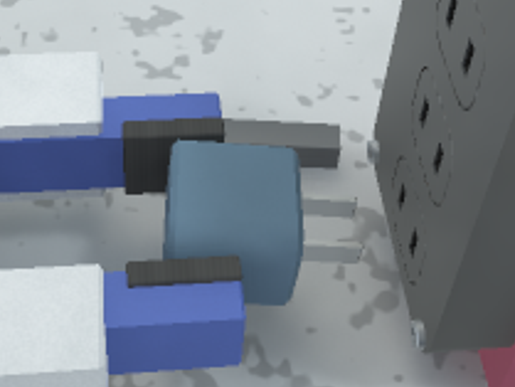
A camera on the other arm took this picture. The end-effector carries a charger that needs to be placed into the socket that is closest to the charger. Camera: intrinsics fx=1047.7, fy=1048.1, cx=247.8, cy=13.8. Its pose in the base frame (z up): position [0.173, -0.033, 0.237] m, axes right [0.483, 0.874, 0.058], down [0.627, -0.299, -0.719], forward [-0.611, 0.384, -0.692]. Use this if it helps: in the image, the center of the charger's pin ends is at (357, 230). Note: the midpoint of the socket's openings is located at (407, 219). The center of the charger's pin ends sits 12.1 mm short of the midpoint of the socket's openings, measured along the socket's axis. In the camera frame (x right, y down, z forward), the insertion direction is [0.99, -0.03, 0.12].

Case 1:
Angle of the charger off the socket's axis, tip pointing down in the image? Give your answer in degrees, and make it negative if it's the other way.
6.6
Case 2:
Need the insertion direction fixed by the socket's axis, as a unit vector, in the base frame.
[0.39, 0.92, 0.00]
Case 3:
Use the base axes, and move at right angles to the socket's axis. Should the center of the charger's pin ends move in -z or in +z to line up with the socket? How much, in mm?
0 mm
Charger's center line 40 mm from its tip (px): (184, 219)
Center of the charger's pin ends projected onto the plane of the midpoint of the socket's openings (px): (409, 227)
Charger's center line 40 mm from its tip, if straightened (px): (184, 240)
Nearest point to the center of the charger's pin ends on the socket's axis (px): (356, 222)
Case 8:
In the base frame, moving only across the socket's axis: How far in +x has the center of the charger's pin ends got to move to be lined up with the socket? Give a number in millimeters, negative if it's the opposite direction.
-2
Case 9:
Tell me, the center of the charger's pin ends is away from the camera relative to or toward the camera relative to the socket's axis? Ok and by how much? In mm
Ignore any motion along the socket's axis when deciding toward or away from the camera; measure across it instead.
Unclear from this view: probably between 6 mm toward and 4 mm away. I'd look again from closer, or from another side.
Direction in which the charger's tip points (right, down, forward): [0.99, 0.08, 0.10]
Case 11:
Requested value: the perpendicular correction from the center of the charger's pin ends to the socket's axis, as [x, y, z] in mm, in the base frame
[-1.7, 0.7, 0.2]
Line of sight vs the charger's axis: 77.7°
